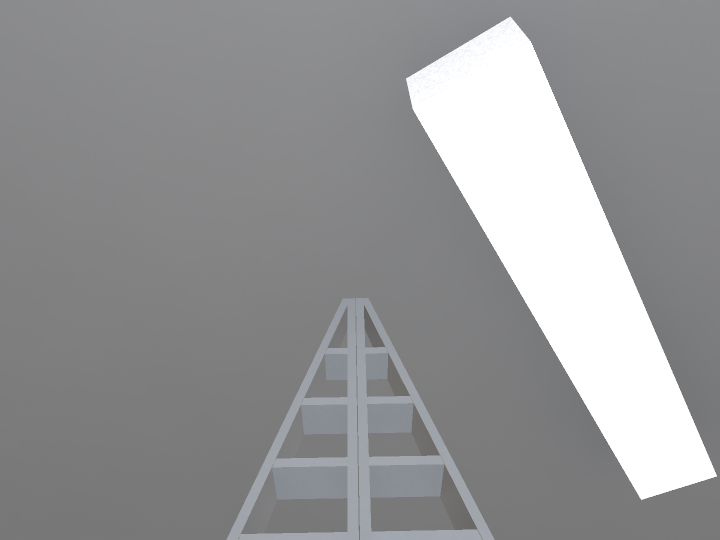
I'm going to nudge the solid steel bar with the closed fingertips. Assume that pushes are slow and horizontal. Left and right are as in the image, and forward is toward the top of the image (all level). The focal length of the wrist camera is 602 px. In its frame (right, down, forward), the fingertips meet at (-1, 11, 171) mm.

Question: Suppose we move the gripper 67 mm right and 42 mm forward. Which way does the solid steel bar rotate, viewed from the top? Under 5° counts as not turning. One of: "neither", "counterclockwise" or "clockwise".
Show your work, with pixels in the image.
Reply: The push goes from (355, 309) to (630, 176).
In the image, it goes mostly right.
The center of mass is at (591, 315). Projected to the push's height, it's at (596, 326).
The push's line passes above the center of mass.
Pushing right, above the center of mass, turns it clockwise.
Answer: clockwise

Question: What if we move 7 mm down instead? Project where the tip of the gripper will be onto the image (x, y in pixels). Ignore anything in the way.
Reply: (355, 294)

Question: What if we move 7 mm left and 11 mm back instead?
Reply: (333, 339)
